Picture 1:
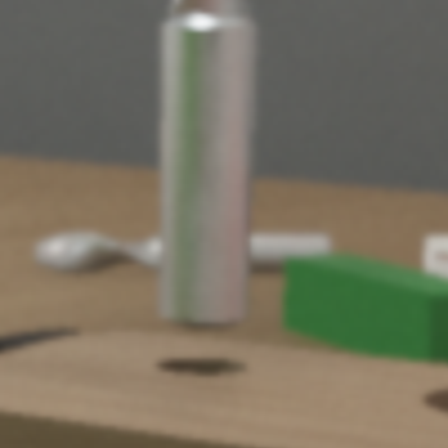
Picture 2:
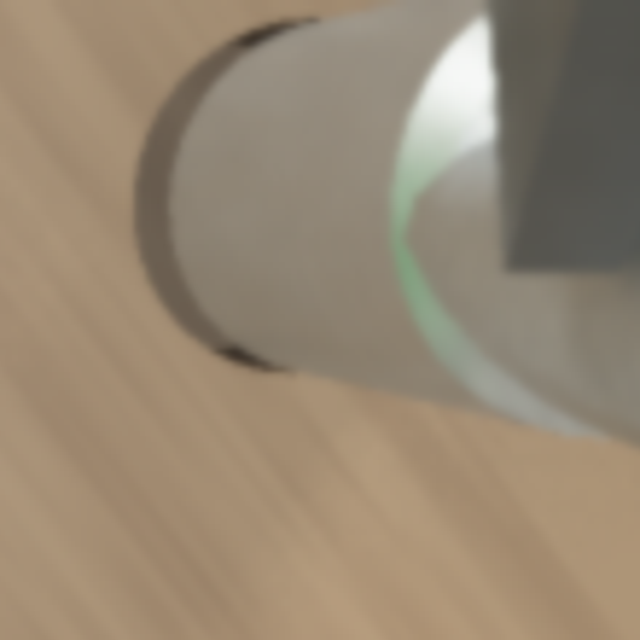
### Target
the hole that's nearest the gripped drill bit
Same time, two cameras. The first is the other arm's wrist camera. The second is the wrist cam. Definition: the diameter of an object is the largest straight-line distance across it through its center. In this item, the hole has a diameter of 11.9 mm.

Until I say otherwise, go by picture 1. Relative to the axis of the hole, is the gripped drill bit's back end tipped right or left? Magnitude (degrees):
0 deg
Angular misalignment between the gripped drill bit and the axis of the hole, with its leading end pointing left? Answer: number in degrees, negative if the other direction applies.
0
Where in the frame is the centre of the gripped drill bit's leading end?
[203, 323]
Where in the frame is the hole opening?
[202, 366]
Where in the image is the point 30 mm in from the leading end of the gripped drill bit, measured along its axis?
[209, 82]
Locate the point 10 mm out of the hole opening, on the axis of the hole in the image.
[204, 288]
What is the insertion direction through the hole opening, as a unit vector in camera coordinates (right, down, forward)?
[-0.03, 0.98, 0.17]
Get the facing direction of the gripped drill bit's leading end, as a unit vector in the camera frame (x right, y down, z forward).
[-0.03, 0.98, 0.17]
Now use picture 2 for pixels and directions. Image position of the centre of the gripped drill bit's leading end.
[333, 198]
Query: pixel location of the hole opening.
[302, 198]
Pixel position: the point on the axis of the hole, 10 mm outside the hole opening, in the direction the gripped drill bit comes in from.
[359, 198]
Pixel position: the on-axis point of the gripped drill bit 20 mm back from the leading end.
[468, 199]
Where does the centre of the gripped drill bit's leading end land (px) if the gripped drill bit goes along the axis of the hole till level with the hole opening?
[303, 198]
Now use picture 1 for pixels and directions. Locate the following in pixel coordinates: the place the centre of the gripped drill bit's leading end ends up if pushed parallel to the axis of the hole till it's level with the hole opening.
[202, 366]
